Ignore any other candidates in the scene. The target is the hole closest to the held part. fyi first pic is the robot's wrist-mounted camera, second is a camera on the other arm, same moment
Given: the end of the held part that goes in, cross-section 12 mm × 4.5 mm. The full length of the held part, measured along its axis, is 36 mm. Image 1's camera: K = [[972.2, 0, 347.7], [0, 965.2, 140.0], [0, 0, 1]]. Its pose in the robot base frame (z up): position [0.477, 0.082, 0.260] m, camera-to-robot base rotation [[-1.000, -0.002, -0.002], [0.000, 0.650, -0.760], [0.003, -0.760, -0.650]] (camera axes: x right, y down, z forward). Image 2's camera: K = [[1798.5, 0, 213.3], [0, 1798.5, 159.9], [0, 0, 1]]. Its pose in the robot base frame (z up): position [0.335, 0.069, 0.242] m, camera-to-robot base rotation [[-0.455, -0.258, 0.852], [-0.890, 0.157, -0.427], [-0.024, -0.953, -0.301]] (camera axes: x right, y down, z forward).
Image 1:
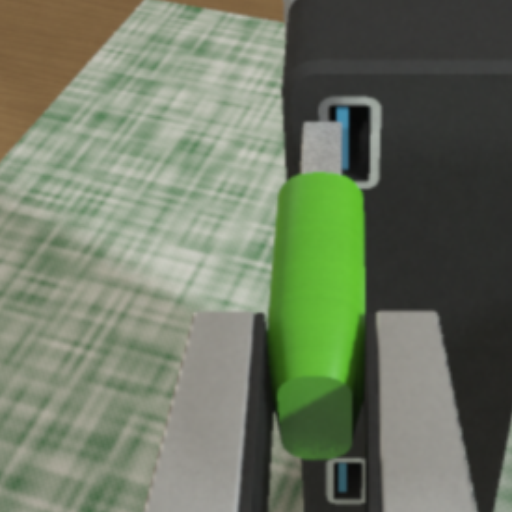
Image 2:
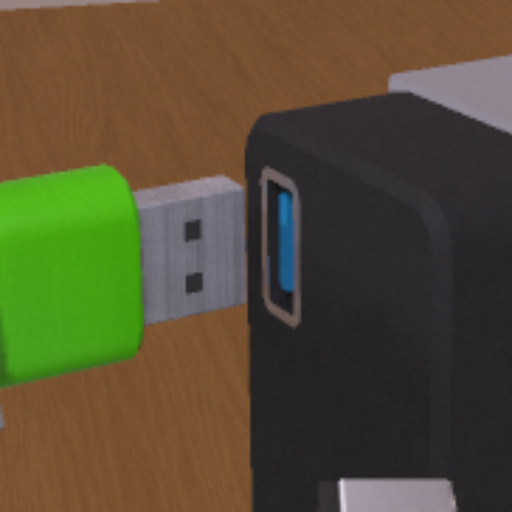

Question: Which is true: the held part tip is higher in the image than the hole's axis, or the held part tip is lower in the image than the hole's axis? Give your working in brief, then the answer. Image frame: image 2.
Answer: Tip at (235, 239), hole at (280, 247)
Gap along the axis ≈ 3.2 mm
Pushed straight in, it lands at (264, 233)
Its miss has a component of 16.6 px up in the image
Scale that way ≈ 10.38 px/mm
Offset = 16.6 / 10.38 = 1.6 mm
So: Higher
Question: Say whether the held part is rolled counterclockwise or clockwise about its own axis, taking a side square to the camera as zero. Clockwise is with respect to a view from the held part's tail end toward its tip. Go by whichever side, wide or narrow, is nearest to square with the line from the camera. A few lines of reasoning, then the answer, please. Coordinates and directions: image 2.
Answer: Across its tip, its midline runs from (234, 180) to (237, 297)
Square to the camera, that would run from (223, 178) to (248, 300)
So it's rolled about 22° clockwise
So: Clockwise
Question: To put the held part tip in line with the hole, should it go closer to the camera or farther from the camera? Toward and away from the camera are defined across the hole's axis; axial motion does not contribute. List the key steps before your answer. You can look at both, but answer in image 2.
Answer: Image 2: tip at (235, 239), hole at (280, 247)
Image 1: tip at (323, 159), hole at (349, 144)
Let g be the gap along the axis, d the offset away from image 2's camera, and s the offset downward in image 2
s ≈ -1.6 mm
In image 2 it looks 4.1 mm out along the axis: 0.89 g + 0.45 d = 4.1
In image 1 it looks -3.2 mm across the axis (right is positive): -0.92 d + 0.38 s = -3.2
Solving: g = 3.2 mm, d = 2.8 mm
So: Closer
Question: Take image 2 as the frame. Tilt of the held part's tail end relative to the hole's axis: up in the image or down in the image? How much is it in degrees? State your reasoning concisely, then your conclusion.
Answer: Tip at (235, 239)
20 mm back along its center line: (42, 277)
If it were straight, that would be at (42, 277)
The difference has a component of 0.0 px down in the image
At about 10.92 px/mm, that's 0.0 / 10.92 = 0.0 mm
Its tail end leans asin(0.0 / 20) = 0° that way
So: 0°
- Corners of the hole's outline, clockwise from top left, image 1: (327, 104), (371, 104), (369, 182), (329, 182)
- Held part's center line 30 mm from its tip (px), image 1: (317, 363)
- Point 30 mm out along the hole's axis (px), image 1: (349, 339)
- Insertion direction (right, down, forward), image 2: [0.89, -0.16, 0.43]
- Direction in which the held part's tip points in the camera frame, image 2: [0.89, -0.16, 0.43]
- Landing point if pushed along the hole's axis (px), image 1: (323, 142)
